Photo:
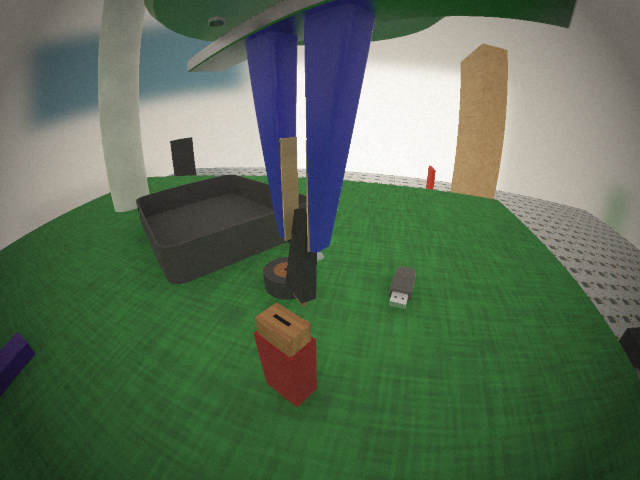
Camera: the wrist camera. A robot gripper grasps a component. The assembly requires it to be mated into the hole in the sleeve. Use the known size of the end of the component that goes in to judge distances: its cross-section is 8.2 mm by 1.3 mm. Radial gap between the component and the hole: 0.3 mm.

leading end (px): (299, 300)
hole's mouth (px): (281, 320)
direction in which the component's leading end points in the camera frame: [-0.09, 0.87, 0.48]
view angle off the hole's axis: 46.0 degrees
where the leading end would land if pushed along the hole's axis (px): (300, 316)
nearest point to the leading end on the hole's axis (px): (279, 304)
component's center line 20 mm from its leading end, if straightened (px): (297, 254)
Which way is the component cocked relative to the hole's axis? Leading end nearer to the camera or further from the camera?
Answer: further
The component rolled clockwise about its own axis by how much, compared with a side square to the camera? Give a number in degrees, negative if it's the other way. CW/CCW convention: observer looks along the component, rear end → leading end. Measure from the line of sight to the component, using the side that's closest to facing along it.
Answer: -29.5
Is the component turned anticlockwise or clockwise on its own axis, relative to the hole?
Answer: clockwise
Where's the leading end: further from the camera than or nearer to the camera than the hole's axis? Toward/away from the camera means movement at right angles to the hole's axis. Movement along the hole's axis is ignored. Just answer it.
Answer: further
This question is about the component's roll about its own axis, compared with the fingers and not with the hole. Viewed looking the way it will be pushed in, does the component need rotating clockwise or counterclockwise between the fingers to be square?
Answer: counterclockwise
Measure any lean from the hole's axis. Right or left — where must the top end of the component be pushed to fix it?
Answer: It must be pushed to the left.
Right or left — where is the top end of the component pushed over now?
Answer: It is pushed over to the right.
